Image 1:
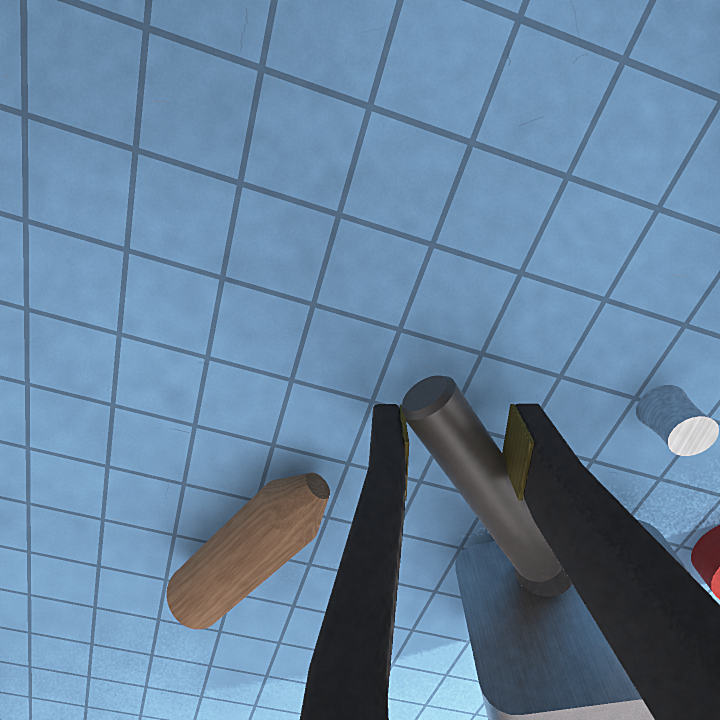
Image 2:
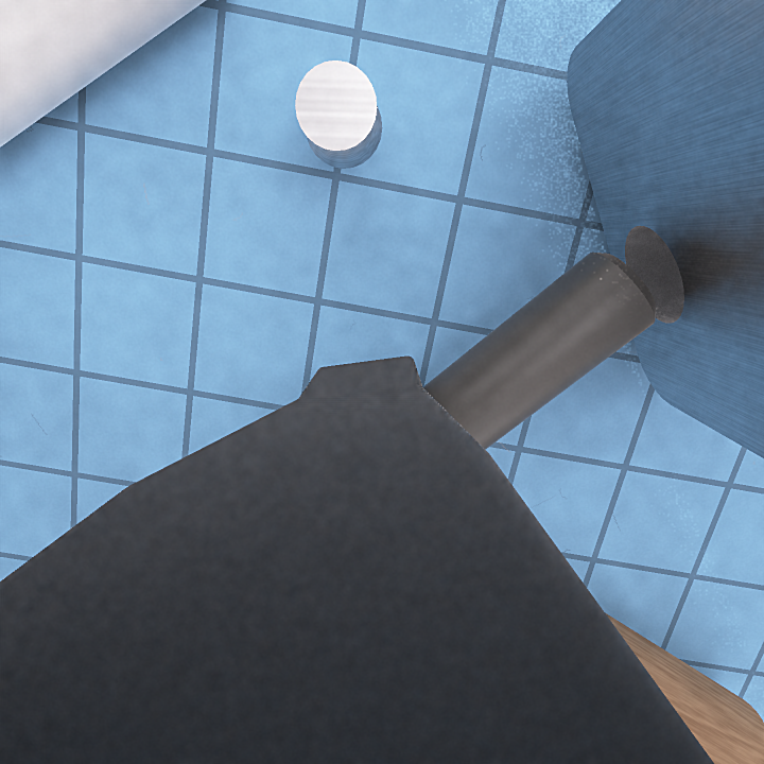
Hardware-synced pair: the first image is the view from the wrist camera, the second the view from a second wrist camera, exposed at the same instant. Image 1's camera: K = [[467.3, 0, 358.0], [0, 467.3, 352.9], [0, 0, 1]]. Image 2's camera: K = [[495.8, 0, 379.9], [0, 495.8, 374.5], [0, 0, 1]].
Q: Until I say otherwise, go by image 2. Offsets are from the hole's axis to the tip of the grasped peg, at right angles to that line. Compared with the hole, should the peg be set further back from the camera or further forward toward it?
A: Further forward
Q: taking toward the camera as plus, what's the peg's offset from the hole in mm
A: -1 mm
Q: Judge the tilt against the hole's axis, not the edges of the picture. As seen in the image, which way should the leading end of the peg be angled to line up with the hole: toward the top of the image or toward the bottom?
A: bottom
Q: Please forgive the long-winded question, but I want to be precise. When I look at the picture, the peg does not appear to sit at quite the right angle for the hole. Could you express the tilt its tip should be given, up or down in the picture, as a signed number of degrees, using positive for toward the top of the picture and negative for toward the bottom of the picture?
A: -18.1°
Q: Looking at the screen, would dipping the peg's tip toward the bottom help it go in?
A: Yes
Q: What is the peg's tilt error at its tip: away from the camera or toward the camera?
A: The tip is off by 5.5° toward the camera.
